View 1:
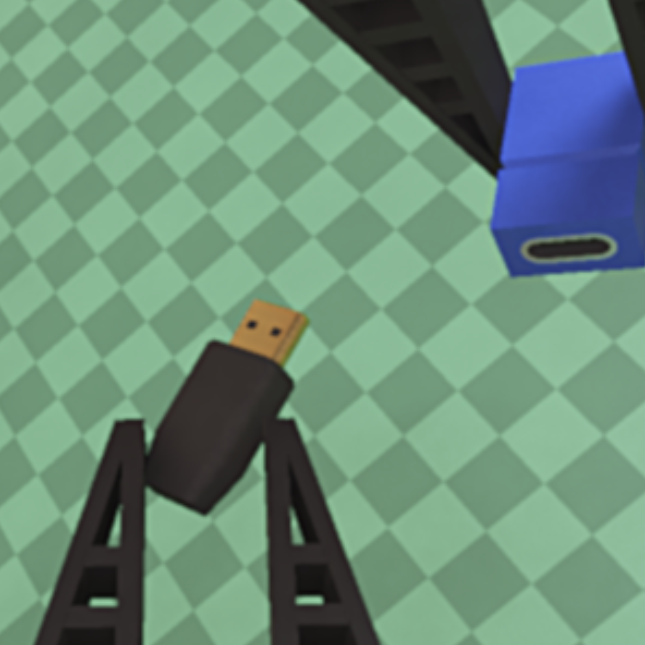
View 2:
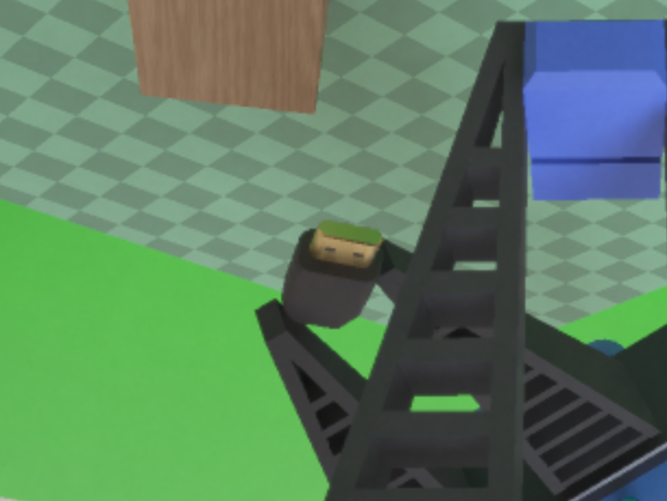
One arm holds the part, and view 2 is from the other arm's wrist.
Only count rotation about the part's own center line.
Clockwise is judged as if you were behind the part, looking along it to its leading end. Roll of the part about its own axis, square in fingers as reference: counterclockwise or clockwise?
counterclockwise
